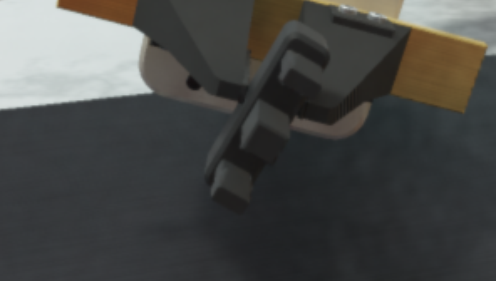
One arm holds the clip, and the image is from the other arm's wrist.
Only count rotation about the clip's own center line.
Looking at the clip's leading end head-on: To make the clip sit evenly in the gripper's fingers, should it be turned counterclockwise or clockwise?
counterclockwise
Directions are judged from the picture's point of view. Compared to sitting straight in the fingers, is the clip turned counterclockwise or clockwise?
clockwise
